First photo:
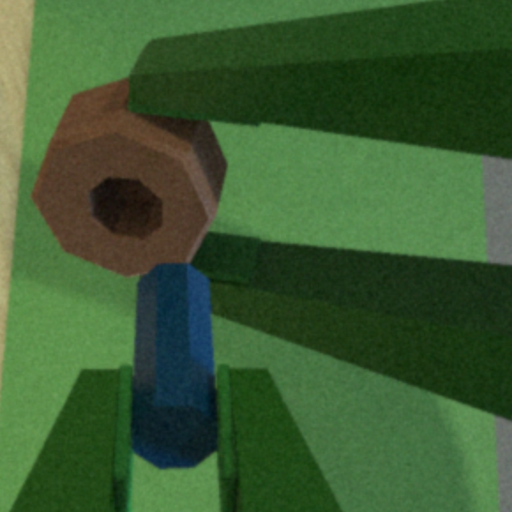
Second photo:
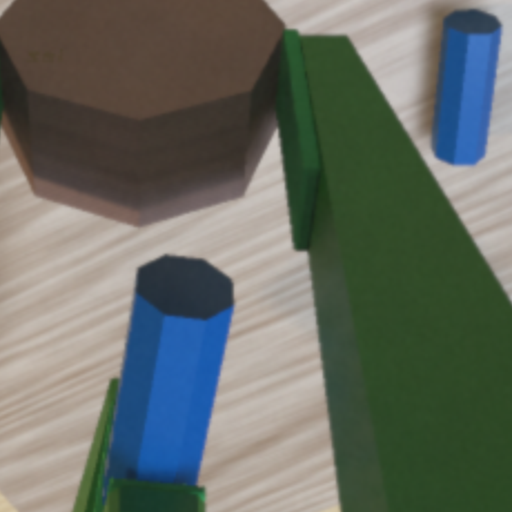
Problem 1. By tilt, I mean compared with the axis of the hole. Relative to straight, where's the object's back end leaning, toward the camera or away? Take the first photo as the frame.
It's leaning toward the camera.
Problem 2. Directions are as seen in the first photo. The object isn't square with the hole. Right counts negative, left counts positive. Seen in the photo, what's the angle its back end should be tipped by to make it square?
8°
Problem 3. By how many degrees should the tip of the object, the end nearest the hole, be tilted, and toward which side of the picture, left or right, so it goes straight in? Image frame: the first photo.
8° to the right
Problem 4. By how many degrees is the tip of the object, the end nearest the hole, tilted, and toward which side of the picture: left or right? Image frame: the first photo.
8° to the left
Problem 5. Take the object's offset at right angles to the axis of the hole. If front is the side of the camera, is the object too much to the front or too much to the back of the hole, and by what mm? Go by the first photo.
Too much to the back, 3.1 mm.
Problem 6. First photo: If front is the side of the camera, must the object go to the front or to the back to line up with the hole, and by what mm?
To the front, 3.1 mm.
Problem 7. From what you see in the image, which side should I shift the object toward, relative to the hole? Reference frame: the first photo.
The left
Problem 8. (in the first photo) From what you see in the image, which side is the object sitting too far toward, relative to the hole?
The right
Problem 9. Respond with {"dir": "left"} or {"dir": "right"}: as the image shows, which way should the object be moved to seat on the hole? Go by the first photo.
{"dir": "left"}
